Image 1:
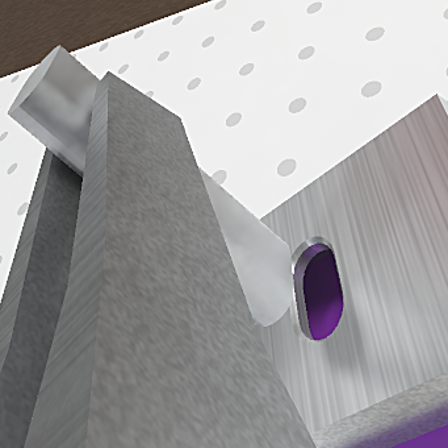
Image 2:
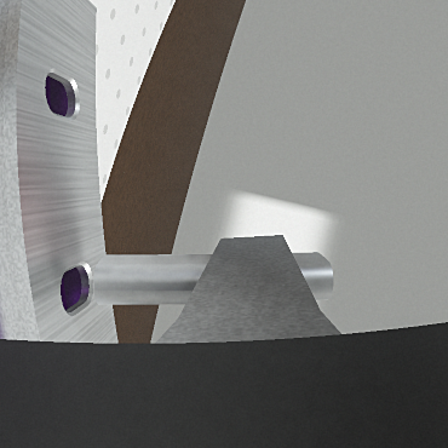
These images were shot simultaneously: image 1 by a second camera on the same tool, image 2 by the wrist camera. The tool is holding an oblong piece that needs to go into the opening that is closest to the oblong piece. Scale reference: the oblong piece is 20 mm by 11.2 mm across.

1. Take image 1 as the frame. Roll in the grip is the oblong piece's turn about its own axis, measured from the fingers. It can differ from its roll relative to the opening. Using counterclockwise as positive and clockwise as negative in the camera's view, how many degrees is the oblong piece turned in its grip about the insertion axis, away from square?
-6°
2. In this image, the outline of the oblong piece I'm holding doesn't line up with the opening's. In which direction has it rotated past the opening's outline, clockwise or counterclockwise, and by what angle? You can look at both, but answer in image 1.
Counterclockwise, 5°.
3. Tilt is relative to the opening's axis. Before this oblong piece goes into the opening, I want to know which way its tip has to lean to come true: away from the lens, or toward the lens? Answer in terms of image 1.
Away from the lens
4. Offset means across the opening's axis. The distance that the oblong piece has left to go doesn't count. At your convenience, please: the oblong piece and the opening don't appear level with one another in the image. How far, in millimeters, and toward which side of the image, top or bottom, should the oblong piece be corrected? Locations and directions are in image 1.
Toward the top, 3 mm
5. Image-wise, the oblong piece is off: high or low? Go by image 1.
Low
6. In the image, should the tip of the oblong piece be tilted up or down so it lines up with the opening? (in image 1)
up
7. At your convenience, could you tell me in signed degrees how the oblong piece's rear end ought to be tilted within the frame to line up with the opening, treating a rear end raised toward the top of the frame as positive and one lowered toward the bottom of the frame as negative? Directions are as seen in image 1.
-9°
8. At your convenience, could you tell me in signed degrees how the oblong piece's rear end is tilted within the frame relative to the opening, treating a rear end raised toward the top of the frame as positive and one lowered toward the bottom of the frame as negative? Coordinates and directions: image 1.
+9°
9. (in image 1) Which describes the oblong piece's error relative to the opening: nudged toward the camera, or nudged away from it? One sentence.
It's nudged away from the camera.
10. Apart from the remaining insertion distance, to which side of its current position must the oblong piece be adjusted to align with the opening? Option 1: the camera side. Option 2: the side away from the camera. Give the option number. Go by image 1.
1
